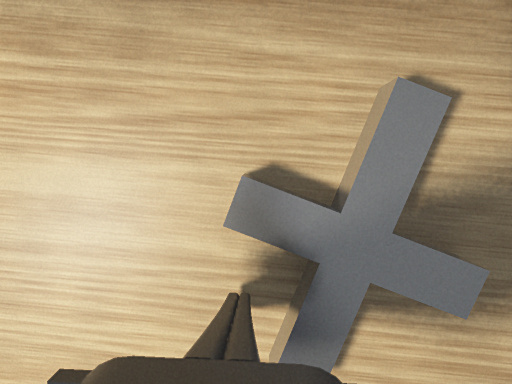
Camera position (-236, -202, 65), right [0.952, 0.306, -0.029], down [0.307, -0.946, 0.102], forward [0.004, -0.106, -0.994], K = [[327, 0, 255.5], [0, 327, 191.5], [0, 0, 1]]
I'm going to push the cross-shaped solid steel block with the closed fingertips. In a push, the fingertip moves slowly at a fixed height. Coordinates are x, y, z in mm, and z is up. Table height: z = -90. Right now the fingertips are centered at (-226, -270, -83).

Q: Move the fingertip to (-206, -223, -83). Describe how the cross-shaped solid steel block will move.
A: It slides, and turns clockwise by about 15° (seen from above).
